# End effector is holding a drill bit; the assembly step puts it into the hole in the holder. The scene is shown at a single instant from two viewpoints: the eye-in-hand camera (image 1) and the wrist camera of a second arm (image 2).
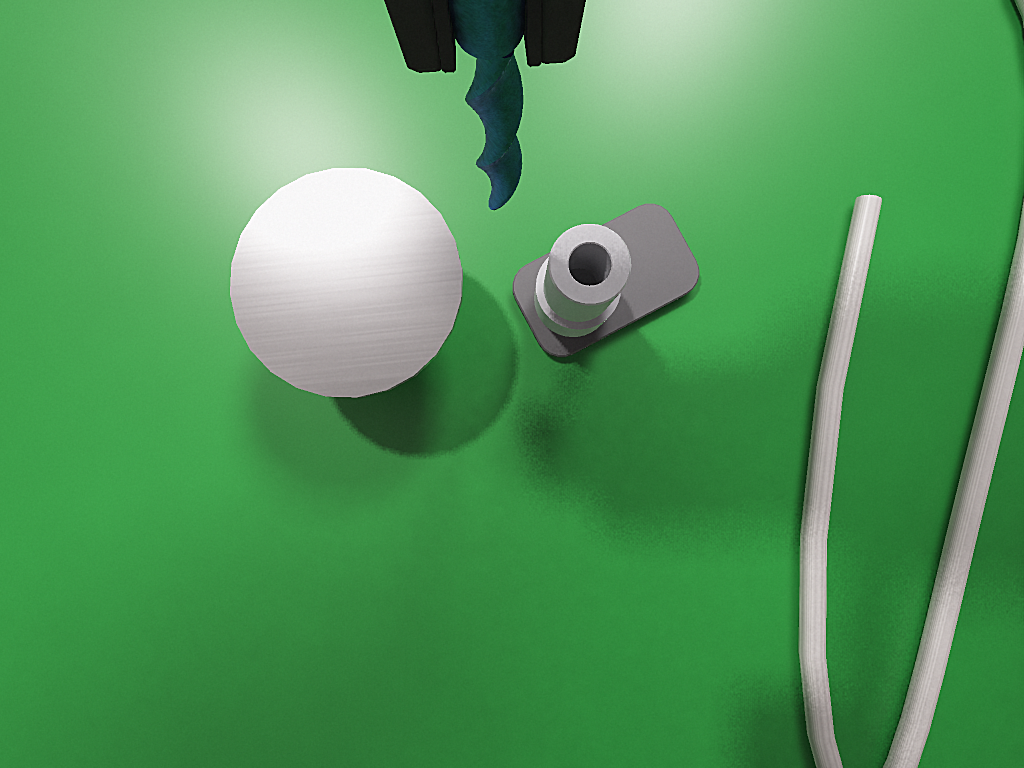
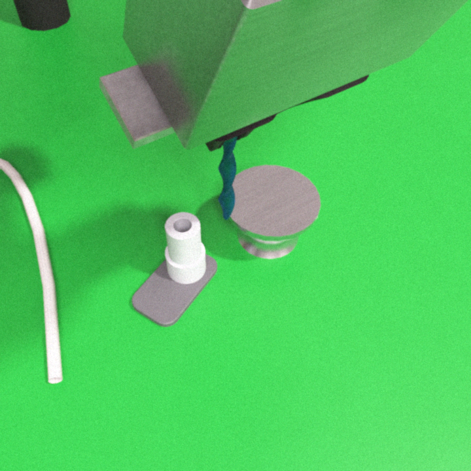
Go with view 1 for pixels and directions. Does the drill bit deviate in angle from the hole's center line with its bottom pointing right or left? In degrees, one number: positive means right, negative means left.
0
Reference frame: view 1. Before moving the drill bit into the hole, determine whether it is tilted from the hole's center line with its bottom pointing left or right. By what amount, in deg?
0°
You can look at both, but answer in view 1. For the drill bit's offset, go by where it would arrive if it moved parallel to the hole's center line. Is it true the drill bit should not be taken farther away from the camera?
Yes
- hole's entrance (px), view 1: (590, 264)
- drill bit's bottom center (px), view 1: (501, 192)
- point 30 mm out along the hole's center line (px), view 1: (612, 219)
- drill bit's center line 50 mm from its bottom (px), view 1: (489, 32)
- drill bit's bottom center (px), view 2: (226, 213)
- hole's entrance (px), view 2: (182, 225)
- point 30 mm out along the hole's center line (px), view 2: (178, 185)
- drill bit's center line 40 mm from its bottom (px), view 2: (227, 155)
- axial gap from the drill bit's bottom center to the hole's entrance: 10.8 mm
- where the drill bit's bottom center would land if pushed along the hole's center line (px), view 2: (226, 227)
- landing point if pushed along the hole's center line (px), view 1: (502, 210)
